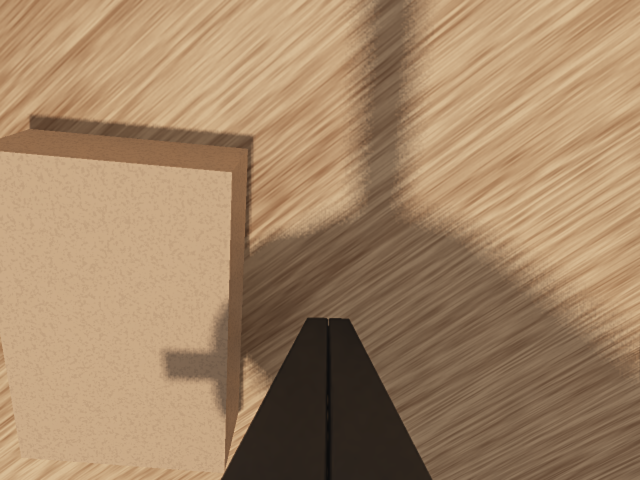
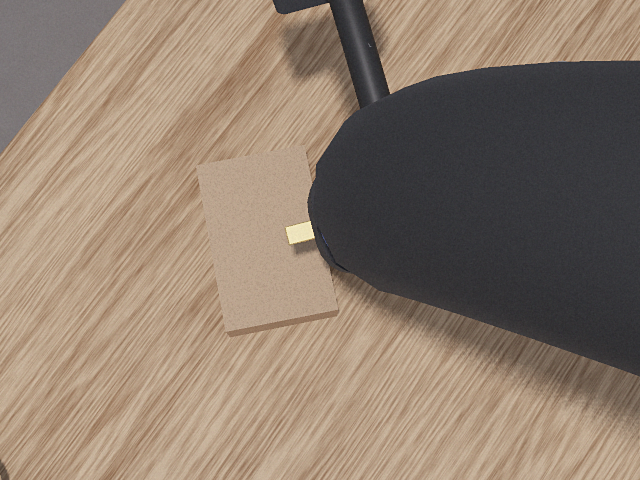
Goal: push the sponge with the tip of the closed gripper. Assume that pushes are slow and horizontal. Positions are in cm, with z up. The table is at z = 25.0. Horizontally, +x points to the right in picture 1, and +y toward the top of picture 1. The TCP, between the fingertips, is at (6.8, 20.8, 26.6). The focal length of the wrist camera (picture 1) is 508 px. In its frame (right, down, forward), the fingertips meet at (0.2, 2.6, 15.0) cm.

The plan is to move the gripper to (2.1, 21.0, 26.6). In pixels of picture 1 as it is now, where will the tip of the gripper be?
(168, 319)

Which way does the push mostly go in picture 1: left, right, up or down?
left

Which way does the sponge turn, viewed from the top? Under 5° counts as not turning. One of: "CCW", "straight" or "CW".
straight
